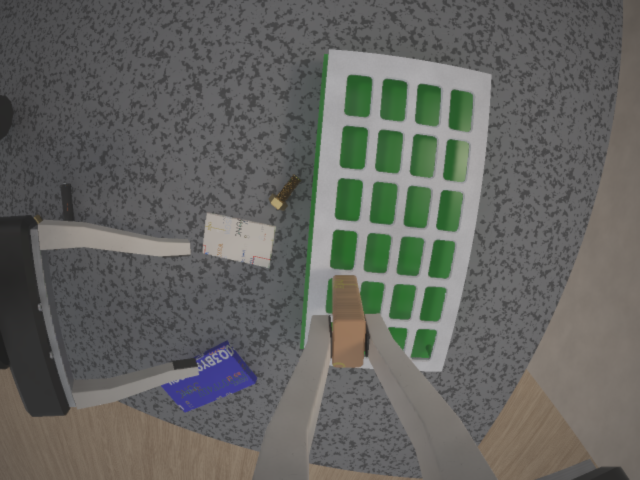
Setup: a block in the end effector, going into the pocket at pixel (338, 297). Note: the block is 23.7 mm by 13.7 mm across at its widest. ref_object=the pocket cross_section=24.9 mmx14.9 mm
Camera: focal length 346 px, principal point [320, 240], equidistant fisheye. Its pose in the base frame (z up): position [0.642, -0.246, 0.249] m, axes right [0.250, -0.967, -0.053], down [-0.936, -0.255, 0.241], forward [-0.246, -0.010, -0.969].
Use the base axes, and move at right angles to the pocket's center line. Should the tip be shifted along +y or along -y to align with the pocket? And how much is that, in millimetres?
+y, 0.9 mm

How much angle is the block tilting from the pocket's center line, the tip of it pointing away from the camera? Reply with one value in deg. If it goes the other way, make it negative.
+0.9

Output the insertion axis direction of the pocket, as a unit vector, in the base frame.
[0.00, 0.00, -1.00]

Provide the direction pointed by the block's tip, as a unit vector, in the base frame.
[-0.02, 0.01, -1.00]

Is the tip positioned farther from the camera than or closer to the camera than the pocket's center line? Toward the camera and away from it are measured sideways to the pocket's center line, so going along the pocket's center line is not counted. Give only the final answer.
Closer

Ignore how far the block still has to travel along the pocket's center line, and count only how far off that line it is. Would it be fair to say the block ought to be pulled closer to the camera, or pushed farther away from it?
pushed

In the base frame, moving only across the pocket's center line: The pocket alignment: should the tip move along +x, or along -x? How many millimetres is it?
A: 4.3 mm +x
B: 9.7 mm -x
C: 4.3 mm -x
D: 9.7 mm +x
B

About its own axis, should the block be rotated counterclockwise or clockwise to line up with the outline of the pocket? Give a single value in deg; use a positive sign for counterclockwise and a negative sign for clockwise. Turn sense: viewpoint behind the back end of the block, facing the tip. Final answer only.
-5.1
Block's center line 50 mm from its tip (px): [347, 335]
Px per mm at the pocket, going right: 1.6
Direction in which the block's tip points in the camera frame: [0.04, -0.22, 0.97]
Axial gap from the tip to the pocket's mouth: 15.6 mm
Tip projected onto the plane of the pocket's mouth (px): [344, 284]
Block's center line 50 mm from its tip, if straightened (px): [345, 337]
